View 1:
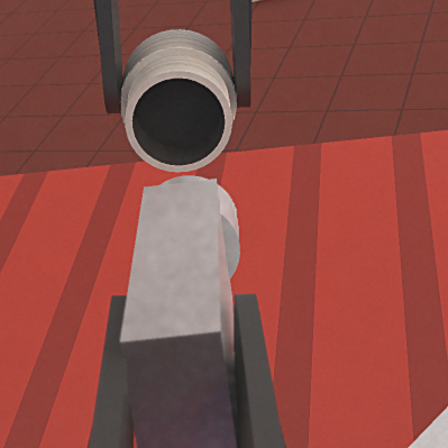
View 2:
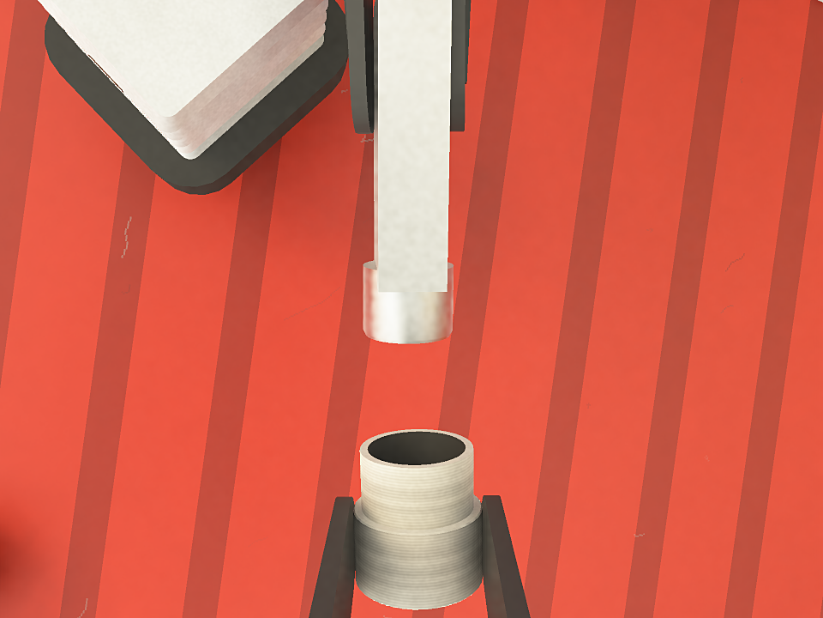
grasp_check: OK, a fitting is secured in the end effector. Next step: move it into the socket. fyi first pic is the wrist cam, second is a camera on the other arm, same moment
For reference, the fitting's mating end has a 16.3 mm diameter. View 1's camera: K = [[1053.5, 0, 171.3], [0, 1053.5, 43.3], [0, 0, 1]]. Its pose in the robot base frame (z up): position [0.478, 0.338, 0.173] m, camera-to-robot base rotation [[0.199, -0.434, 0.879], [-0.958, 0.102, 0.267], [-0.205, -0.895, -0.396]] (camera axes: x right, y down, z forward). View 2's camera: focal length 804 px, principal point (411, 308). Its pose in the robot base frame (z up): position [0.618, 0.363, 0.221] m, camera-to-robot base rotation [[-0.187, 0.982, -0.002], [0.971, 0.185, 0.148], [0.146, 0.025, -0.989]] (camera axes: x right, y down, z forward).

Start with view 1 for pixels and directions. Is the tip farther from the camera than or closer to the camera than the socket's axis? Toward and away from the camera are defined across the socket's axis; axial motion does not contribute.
farther

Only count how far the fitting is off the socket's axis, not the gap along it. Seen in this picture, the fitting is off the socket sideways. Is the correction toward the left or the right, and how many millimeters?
Toward the left, 1.5 mm

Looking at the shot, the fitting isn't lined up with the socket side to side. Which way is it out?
Right

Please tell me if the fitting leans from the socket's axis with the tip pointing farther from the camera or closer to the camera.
farther

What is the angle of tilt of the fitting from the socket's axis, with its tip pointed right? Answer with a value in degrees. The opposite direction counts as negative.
+1.6
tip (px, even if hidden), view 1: (189, 219)
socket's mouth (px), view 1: (178, 122)
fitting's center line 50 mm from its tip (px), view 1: (183, 380)
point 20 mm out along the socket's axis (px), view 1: (179, 163)
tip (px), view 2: (407, 333)
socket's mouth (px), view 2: (416, 447)
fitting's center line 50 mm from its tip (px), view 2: (409, 46)
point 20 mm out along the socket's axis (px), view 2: (414, 333)
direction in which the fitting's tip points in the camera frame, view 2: [-0.01, 0.98, 0.21]
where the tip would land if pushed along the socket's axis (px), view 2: (409, 427)
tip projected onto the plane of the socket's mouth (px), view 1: (188, 178)
